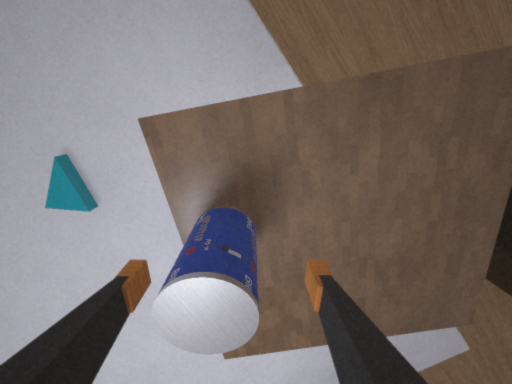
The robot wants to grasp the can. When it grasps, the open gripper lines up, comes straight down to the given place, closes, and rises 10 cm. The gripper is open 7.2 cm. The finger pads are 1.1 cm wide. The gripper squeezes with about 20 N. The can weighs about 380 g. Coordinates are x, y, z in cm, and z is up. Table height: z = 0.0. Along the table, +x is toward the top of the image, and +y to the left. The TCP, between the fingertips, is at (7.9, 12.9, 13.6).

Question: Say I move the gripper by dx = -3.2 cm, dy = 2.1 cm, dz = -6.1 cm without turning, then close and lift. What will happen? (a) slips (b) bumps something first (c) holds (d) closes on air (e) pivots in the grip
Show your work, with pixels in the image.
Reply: Open fingertips: (166, 249) and (257, 249)
Their height above the table: 7.5 cm
Way in: clear.
The fingers overlap it by 3.5 cm from their tips.
They meet a corner or a slope.
That's too steep for friction to hold.
Answer: a
